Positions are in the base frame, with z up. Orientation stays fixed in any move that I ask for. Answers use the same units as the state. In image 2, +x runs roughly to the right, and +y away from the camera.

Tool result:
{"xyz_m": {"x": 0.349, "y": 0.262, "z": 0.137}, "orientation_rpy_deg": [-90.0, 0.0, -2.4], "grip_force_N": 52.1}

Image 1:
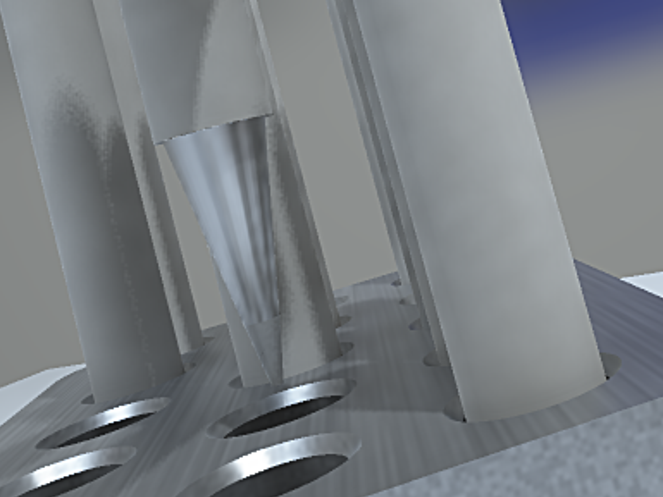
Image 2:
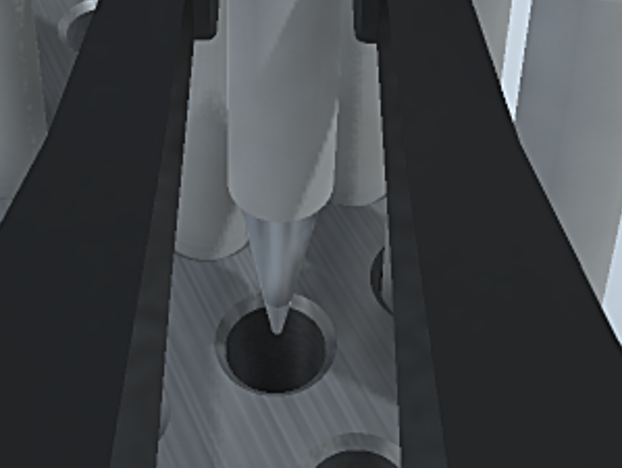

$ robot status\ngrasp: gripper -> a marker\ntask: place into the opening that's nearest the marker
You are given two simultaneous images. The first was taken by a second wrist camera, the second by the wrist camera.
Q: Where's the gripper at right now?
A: {"x": 0.349, "y": 0.262, "z": 0.137}

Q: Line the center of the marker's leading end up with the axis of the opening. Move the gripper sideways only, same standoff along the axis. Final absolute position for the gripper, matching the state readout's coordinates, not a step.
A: {"x": 0.349, "y": 0.262, "z": 0.137}
